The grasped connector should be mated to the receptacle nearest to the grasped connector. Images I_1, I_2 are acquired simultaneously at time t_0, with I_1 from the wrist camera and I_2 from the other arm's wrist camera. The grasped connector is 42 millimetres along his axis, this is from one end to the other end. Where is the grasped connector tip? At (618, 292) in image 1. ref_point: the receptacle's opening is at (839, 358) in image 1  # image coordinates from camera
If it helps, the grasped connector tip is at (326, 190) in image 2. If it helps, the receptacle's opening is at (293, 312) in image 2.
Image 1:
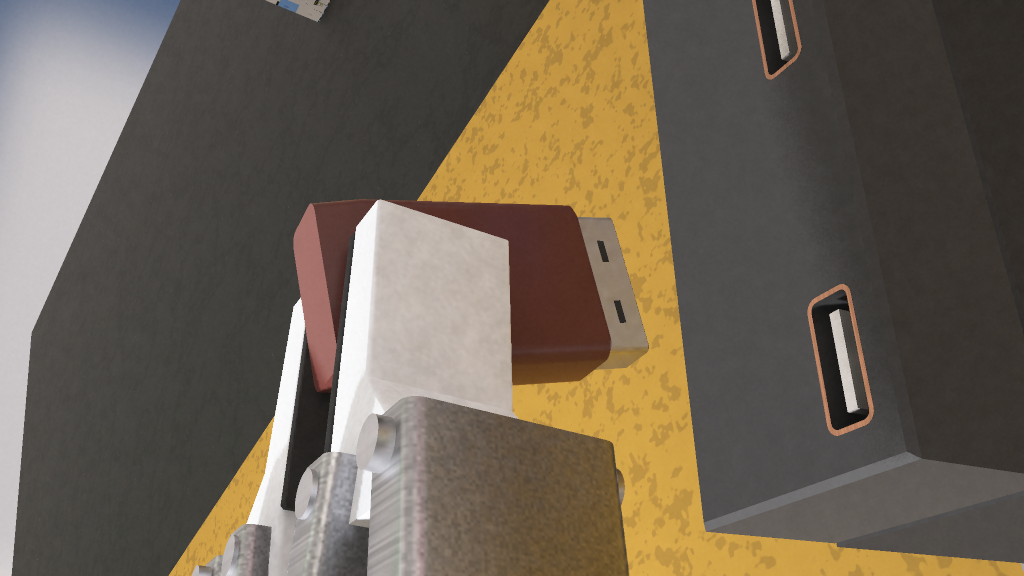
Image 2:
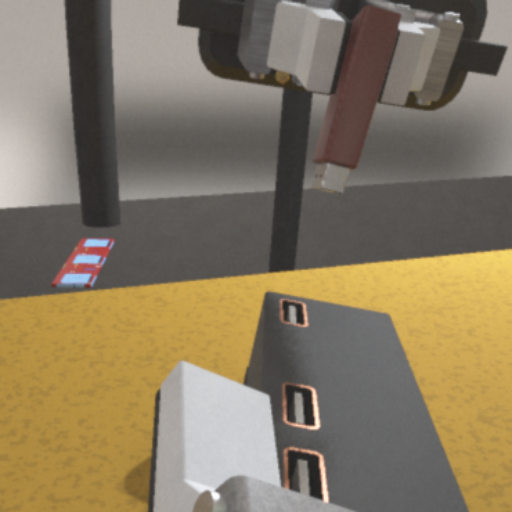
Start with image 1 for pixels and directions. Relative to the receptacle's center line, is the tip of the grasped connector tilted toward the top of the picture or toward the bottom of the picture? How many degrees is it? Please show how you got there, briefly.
Tip at (618, 292)
30 mm back along its center line: (409, 295)
If it were straight, that would be at (410, 248)
The difference has a component of 46.1 px toward the bottom of the picture
At about 8.31 px/mm, that's 46.1 / 8.31 = 5.5 mm
Its rear end leans asin(5.5 / 30) = 11° that way, so its tip points toward the top of the picture
Final answer: up, 11°
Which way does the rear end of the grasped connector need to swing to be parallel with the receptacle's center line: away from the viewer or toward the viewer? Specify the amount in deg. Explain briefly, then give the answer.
If it were straight, the grasped connector would be seen about 58° from end-on
It's seen about 56° from end-on
Its rear end leans 58 - 56 = 2° toward the viewer, so its tip points away from the viewer
Final answer: away, 2°
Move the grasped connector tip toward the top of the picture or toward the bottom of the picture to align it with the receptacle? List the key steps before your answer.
Tip at (618, 292), receptacle at (839, 358)
Gap along the axis ≈ 39.1 mm
Pushed straight in, it lands at (835, 337)
Its miss has a component of 20.4 px toward the top of the picture
Scale that way ≈ 6.68 px/mm
Offset = 20.4 / 6.68 = 3.1 mm
Final answer: down
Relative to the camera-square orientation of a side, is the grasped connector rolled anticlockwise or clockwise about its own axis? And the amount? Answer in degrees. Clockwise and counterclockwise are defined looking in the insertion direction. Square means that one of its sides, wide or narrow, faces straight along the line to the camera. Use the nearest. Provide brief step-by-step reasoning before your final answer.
Across its tip, its midline runs from (600, 227) to (638, 360)
Square to the camera, that would run from (617, 218) to (619, 365)
So it's rolled about 25° anticlockwise
Final answer: anticlockwise, 25°
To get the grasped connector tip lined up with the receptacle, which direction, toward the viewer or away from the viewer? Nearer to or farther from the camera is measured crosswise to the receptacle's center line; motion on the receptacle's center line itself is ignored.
toward
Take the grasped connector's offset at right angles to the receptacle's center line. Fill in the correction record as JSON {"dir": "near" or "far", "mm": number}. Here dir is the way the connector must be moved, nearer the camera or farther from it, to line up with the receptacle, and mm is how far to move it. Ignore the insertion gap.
{"dir": "near", "mm": 1.6}
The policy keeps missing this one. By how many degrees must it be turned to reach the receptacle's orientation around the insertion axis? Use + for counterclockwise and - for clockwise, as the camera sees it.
-2°
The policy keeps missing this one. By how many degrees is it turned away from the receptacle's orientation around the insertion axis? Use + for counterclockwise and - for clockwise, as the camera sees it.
2°
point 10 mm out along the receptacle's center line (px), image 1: (787, 348)
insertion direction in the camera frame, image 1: [0.88, 0.18, 0.44]
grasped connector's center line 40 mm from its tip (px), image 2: (373, 26)
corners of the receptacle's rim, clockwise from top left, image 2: (282, 299), (302, 303), (305, 326), (282, 321)
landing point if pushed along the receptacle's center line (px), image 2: (293, 316)
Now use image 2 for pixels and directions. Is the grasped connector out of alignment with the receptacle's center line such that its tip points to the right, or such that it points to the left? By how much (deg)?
left, 1°
